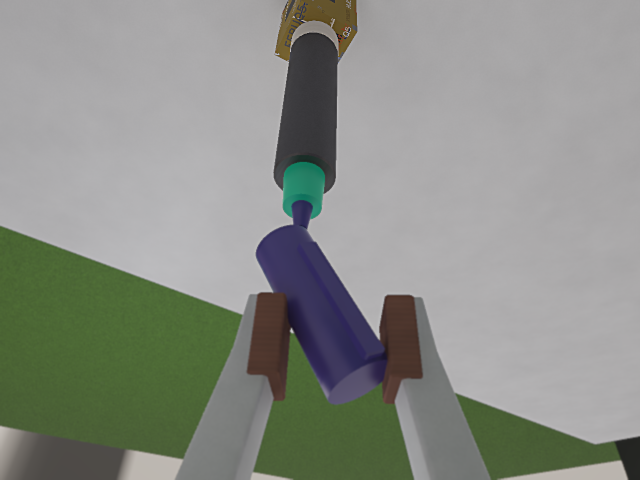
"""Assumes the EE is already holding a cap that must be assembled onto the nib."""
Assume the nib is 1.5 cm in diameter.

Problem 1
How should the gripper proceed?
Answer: Tilt the cap's back end 27° to the left and 7° further from the camera, pivoting on its leading end. Shift the cap 5.2 mm to the right and 2.5 mm nearer to the camera. Then slide it straight on.

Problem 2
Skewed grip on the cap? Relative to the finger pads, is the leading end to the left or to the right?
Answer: Left
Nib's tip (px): (300, 229)
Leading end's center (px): (282, 246)
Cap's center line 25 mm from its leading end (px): (316, 304)
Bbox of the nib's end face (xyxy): [293, 225, 307, 233]
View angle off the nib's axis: 51°
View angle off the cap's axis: 52°
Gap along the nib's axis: 5.6 mm
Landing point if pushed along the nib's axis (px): (284, 232)
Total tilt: 28°
